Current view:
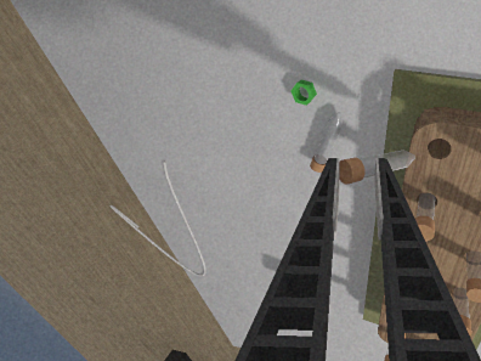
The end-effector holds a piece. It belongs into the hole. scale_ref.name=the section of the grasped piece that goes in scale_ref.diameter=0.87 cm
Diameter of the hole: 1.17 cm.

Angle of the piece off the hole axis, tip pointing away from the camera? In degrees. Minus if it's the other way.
13
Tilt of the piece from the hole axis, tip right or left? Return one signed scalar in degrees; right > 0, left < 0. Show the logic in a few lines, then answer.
Tip at (413, 156)
30 mm back along its center line: (370, 166)
If it were straight, that would be at (406, 190)
The difference has a component of 39.3 px left
At about 2.3 px/mm, that's 39.3 / 2.3 = 17.1 mm
Its rear end leans asin(17.1 / 30) = 35° that way, so its tip points right
=> 35
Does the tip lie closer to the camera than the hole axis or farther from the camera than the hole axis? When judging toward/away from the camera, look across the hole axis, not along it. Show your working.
Tip at (413, 156), hole at (439, 149)
Gap along the axis ≈ 2.9 mm
Pushed straight in, it lands at (414, 153)
Its miss has a component of 8.0 px farther from the camera
Scale that way ≈ 1.73 px/mm
Offset = 8.0 / 1.73 = 4.6 mm
=> Farther
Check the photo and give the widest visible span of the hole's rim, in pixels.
24 px
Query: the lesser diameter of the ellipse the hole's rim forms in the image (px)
21 px
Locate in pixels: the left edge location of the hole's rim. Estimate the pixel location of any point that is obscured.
(427, 147)
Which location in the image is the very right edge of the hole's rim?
(451, 150)
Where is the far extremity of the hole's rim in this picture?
(437, 159)
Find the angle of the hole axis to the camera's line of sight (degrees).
28°
